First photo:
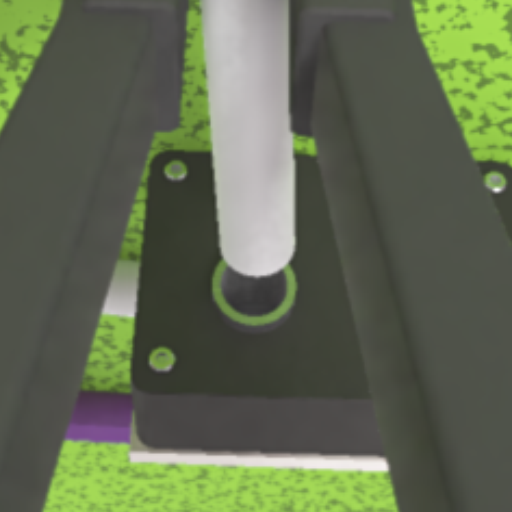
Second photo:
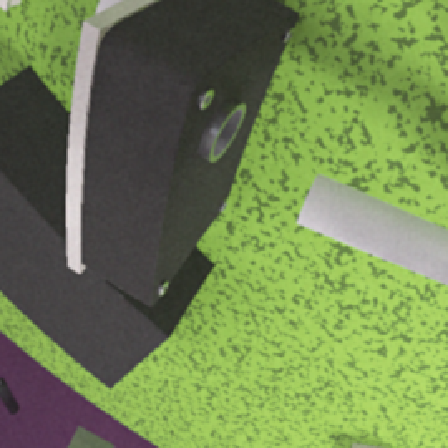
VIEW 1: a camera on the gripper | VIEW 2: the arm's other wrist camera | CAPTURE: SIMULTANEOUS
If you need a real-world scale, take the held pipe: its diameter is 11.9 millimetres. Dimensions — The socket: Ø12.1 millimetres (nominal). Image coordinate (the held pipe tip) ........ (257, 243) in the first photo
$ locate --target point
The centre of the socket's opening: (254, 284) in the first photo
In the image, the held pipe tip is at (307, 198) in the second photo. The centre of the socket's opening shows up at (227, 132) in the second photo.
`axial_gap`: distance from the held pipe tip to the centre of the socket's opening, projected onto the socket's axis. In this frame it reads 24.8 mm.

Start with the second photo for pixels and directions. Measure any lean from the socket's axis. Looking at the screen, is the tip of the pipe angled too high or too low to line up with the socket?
Too low

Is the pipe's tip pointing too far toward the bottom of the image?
Yes

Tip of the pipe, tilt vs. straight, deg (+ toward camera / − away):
2°

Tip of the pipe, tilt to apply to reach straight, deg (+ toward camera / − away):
-2°

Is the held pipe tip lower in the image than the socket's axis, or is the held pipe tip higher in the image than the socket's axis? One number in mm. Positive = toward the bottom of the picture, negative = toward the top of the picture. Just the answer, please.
3.6

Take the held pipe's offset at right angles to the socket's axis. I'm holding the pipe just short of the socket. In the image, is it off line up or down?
down

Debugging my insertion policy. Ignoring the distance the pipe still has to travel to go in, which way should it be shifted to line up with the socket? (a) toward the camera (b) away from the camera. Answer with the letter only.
b

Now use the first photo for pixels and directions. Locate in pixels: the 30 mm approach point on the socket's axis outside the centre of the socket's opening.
(259, 194)

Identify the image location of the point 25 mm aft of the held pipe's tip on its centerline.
(252, 142)

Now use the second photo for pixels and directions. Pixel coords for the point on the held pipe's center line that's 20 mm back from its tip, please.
(389, 232)

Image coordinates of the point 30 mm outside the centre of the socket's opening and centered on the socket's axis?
(336, 195)

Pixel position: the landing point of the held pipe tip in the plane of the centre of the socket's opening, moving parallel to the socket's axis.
(215, 144)

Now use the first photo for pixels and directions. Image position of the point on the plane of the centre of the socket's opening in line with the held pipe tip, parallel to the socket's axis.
(252, 315)

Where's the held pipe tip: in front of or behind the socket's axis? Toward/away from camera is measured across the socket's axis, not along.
in front
